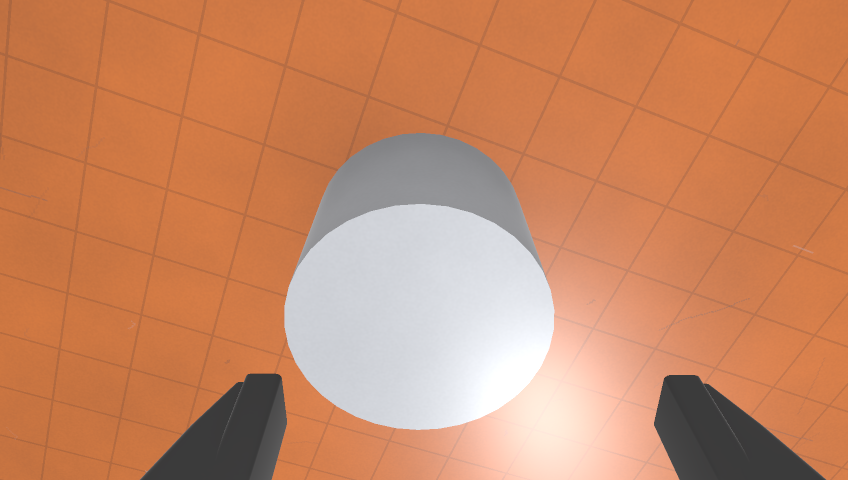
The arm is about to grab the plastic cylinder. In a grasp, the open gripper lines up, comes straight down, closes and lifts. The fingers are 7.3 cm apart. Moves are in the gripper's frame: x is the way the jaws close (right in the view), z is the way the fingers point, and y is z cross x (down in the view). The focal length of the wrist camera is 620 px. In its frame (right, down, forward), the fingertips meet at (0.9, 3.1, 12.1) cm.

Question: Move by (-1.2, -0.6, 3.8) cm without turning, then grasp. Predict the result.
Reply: It's held firmly, and lifts cleanly.
